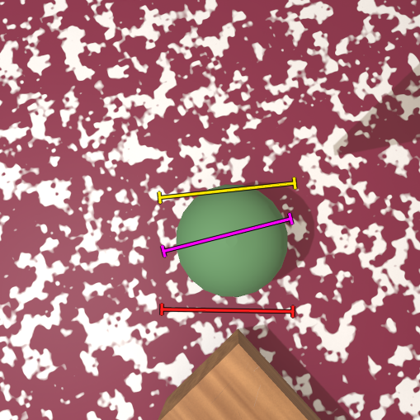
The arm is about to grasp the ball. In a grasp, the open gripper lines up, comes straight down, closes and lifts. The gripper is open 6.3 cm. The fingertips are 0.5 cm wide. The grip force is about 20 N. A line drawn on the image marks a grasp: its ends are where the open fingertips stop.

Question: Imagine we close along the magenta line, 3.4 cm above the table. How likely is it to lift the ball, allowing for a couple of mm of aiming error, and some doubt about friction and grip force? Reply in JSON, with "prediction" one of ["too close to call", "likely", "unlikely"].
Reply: {"prediction": "likely"}
